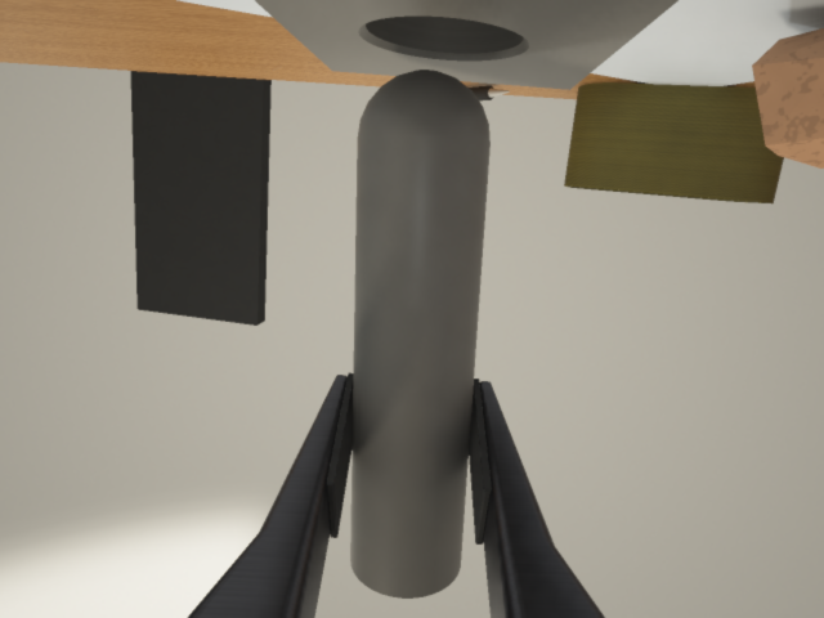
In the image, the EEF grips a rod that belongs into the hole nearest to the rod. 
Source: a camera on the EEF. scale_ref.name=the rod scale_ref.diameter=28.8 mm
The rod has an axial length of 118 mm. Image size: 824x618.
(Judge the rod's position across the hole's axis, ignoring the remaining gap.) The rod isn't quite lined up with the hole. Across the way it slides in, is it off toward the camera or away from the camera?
away
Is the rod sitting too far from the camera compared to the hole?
Yes
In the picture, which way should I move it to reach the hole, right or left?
right
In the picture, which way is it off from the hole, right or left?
left
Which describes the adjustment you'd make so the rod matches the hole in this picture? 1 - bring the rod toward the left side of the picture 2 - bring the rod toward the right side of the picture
2
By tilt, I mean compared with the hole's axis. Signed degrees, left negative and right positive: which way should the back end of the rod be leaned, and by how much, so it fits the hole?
-3°
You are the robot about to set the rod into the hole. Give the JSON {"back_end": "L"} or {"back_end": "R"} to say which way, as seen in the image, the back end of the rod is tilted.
{"back_end": "R"}
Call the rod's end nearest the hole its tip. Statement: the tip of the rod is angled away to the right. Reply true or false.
false
